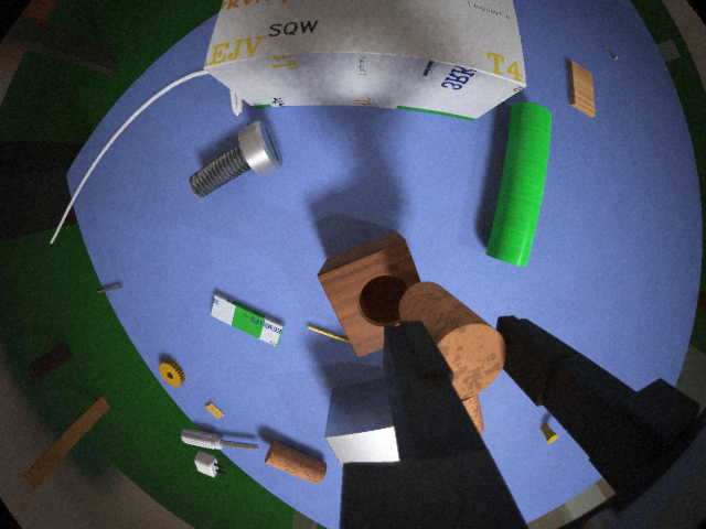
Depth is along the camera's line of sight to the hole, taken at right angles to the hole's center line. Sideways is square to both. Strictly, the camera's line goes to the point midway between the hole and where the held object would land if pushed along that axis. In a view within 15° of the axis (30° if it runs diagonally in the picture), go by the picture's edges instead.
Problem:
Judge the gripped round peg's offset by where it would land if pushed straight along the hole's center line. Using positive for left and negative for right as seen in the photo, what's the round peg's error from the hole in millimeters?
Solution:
-20 mm

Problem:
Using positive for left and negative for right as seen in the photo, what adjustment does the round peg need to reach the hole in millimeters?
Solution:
+20 mm

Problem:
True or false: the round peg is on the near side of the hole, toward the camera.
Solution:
False

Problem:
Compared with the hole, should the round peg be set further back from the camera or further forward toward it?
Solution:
Further forward

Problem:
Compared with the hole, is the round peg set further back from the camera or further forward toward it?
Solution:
Further back

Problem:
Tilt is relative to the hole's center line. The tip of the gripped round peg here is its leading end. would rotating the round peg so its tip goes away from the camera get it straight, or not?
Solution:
no

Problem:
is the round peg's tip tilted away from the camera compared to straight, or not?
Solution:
yes

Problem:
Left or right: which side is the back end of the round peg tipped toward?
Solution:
Right

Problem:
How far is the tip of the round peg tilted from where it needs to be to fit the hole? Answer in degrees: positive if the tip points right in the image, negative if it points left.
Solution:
-2.6°

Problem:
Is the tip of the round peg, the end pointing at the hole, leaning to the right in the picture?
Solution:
No
